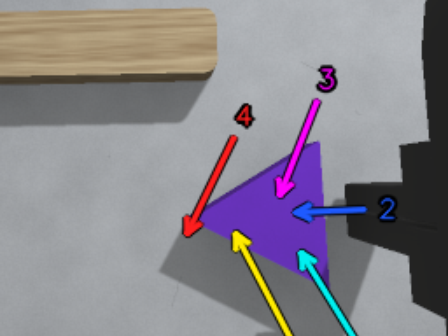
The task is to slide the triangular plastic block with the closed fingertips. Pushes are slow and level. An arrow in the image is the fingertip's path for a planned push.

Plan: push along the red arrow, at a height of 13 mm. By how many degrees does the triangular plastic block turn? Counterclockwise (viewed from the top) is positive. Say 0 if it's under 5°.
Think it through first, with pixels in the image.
The push goes from (233, 138) to (187, 233).
In the image, it goes mostly down.
The center of mass is at (274, 214).
The push's line passes left of the center of mass.
Pushing down, left of the center of mass, turns it counterclockwise.
Answer: 24
